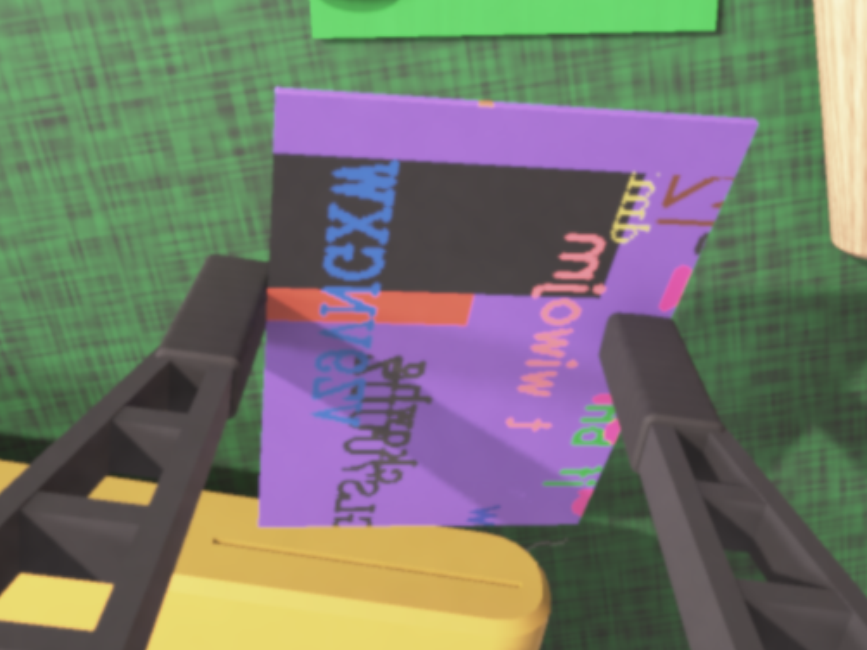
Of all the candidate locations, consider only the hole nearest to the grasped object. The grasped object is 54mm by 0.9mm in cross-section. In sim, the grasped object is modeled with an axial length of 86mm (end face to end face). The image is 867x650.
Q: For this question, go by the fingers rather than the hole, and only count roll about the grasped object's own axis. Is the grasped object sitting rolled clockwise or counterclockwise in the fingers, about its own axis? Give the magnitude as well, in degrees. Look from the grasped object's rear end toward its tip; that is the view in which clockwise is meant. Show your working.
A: Across its tip, its midline runs from (267, 525) to (568, 522)
Square in the fingers, that would run from (269, 504) to (571, 542)
So it's rolled about 8° counterclockwise
=> 8 deg counterclockwise
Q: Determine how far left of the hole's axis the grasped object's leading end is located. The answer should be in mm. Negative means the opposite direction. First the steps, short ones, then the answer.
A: Tip at (422, 523), hole at (369, 563)
Gap along the axis ≈ 12.2 mm
Pushed straight in, it lands at (409, 581)
Its miss has a component of 43.1 px right
Scale that way ≈ 5.77 px/mm
Offset = 43.1 / 5.77 = 7.5 mm
=> -7.5
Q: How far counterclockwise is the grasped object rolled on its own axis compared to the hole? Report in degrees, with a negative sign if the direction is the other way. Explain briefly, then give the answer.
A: Across its tip, its midline runs from (267, 525) to (568, 522)
Matched to the hole, that would run from (269, 504) to (571, 542)
So it's rolled about 8° counterclockwise
=> +8
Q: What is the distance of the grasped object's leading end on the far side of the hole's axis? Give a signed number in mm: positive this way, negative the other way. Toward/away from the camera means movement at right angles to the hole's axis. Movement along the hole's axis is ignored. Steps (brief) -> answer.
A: Tip at (422, 523), hole at (369, 563)
Gap along the axis ≈ 12.2 mm
Pushed straight in, it lands at (409, 581)
Its miss has a component of 9.1 px towards the camera
Scale that way ≈ 3.99 px/mm
Offset = 9.1 / 3.99 = 2.3 mm
=> -2.3
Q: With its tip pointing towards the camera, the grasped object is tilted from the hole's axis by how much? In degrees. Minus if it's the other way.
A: -21
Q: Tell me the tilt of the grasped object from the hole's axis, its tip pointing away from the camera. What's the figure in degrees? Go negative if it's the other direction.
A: +21
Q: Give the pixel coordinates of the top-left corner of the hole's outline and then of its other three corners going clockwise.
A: (218, 538), (516, 581), (517, 587), (216, 544)
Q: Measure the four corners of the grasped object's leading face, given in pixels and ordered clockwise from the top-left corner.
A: (267, 522), (568, 519), (569, 524), (266, 527)
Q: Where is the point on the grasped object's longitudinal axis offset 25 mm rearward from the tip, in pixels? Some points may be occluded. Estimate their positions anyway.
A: (444, 435)
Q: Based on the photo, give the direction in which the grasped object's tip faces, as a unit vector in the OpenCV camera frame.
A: [-0.15, 0.74, 0.66]
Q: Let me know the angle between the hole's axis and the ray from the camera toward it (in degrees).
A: 50
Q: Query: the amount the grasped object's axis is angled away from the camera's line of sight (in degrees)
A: 31
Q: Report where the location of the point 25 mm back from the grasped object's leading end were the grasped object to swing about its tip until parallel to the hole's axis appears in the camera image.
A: (450, 396)
